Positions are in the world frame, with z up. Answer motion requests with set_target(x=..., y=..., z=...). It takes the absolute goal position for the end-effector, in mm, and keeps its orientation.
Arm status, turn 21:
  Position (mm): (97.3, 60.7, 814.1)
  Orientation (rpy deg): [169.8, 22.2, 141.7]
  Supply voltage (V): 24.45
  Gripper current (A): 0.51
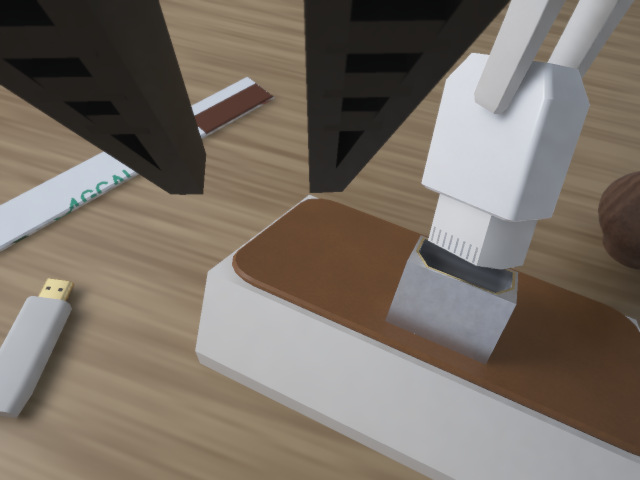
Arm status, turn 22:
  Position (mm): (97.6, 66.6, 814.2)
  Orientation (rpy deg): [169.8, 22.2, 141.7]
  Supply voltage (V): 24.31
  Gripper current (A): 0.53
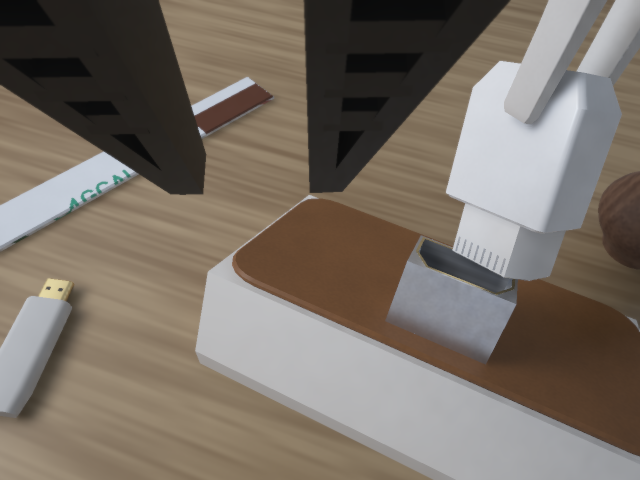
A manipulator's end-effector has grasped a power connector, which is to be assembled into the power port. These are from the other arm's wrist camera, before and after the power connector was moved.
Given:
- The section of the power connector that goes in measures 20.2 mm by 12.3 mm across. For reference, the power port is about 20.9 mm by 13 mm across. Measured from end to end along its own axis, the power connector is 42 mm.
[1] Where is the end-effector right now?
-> (97.6, 66.6, 814.2)
